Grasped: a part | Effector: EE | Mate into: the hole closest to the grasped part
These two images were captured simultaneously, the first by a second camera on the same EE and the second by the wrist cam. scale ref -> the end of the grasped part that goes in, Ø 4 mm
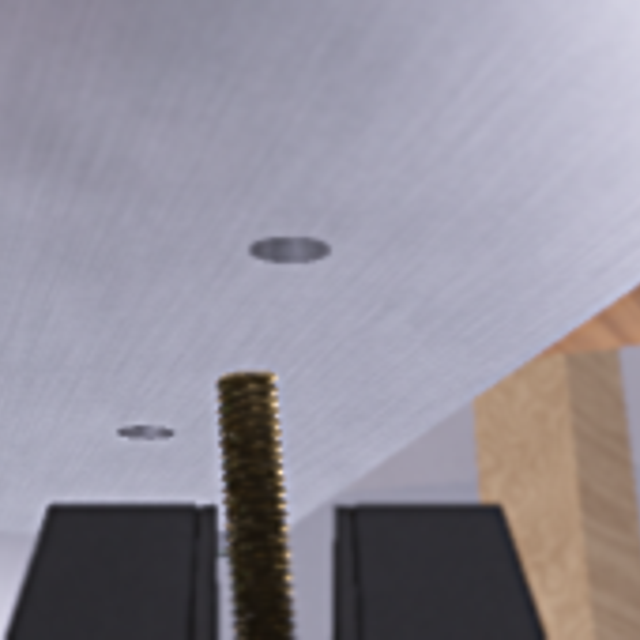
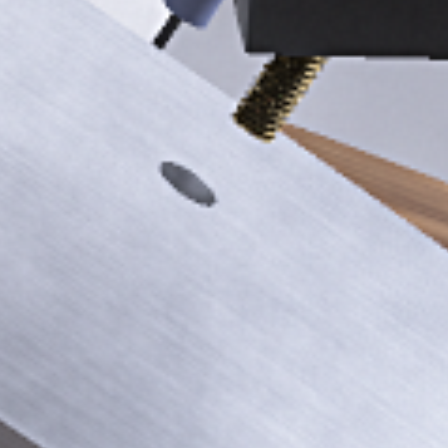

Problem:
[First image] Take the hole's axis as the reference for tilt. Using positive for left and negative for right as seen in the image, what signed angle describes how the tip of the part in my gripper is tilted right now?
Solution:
6°
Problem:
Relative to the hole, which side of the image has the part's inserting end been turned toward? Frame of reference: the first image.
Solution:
Left
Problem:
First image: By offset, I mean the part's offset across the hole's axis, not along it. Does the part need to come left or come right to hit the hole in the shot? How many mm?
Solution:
Right, 2.7 mm
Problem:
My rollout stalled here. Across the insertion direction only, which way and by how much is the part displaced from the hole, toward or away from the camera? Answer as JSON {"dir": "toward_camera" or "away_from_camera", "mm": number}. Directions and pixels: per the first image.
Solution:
{"dir": "away_from_camera", "mm": 0.6}
